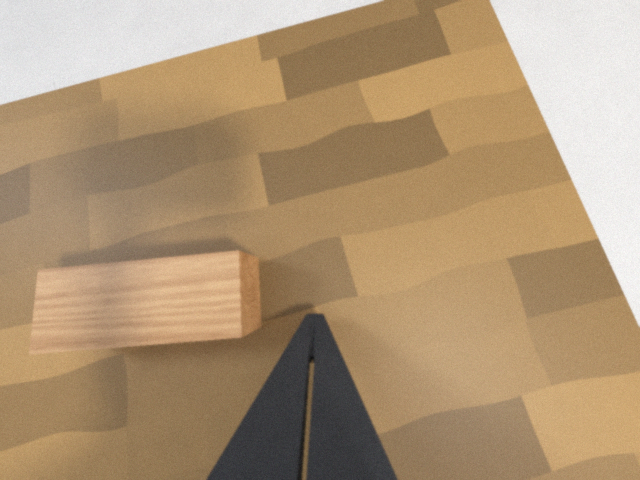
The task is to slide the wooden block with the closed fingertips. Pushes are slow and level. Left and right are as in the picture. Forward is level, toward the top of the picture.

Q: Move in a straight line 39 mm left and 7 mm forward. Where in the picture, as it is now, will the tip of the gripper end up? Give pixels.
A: (233, 299)

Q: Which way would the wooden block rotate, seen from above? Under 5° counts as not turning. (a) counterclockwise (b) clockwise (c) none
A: c

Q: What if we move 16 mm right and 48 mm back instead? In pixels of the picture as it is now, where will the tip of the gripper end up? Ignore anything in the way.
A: (352, 435)

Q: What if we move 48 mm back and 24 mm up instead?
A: (309, 473)
